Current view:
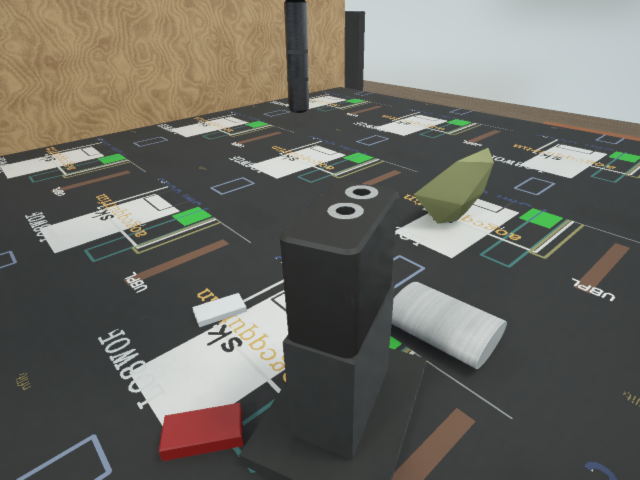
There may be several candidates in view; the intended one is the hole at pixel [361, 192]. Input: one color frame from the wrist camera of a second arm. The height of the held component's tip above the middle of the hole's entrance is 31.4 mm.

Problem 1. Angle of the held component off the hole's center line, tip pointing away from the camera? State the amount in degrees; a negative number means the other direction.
0
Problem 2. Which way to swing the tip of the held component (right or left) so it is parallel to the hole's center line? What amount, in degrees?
Right, 1 degree
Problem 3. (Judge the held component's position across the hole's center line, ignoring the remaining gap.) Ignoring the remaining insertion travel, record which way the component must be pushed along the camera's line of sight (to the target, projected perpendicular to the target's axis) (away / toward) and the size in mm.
Away, 9 mm
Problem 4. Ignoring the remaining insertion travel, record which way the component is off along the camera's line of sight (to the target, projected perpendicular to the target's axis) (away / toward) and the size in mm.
Toward, 9 mm
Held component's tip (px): [298, 111]
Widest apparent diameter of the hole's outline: 18 px
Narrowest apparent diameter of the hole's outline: 8 px
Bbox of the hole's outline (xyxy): [352, 188, 370, 196]
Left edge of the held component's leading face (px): [291, 111]
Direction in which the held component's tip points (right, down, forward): [0.01, 0.86, 0.51]
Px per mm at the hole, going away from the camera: 1.1
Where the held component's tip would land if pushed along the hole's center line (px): [303, 203]
